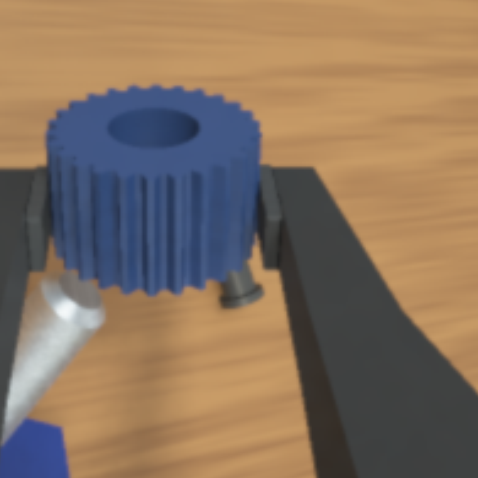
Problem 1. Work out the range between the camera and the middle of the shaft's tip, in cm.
15.6 cm
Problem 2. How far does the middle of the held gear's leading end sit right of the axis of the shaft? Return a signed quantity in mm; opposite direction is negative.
3.7
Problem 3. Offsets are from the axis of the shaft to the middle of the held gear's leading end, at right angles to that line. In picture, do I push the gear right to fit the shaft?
No
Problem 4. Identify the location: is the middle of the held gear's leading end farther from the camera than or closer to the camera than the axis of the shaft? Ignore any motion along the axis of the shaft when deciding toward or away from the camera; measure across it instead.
Closer
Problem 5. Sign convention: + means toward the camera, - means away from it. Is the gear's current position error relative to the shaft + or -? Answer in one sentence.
The error is +.
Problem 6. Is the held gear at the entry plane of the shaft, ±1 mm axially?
No
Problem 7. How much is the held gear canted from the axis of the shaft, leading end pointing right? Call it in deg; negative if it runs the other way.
33
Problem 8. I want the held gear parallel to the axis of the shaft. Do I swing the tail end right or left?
Right
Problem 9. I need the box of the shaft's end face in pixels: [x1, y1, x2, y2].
[59, 272, 101, 309]
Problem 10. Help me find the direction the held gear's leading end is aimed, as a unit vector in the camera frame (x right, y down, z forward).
[0.00, 0.87, 0.49]
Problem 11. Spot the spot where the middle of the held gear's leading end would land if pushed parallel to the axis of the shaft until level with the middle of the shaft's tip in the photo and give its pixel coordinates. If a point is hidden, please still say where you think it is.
(95, 310)
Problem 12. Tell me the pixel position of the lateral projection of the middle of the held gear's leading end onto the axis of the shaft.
(138, 217)
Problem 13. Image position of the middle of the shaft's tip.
(80, 290)
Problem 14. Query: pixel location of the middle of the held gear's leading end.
(154, 237)
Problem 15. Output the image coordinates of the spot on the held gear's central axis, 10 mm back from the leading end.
(153, 178)
